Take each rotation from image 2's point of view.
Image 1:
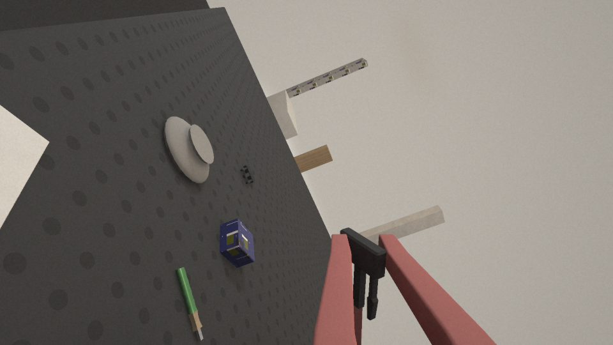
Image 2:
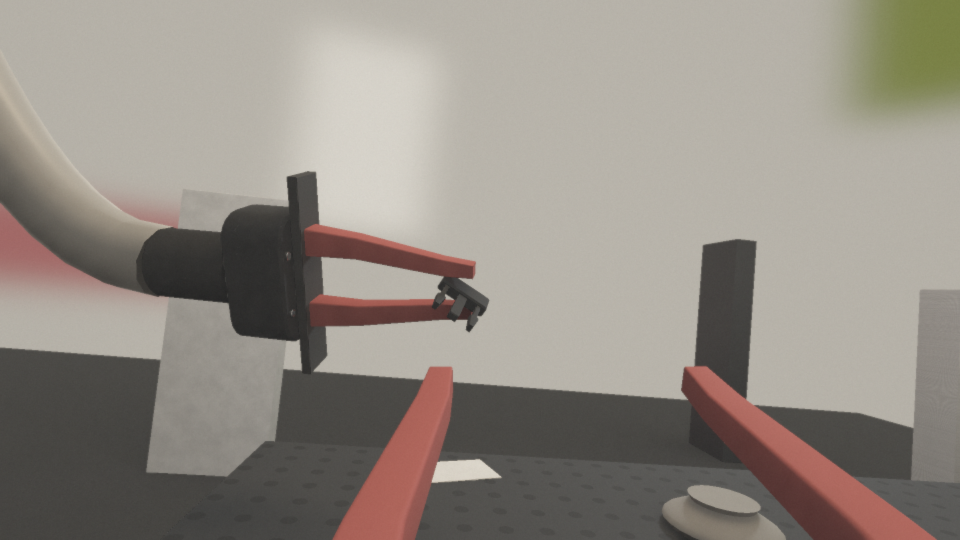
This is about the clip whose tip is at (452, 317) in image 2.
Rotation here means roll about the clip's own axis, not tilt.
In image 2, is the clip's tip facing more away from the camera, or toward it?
Toward

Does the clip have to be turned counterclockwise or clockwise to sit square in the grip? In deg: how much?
31° counterclockwise

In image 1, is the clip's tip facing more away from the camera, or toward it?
Away
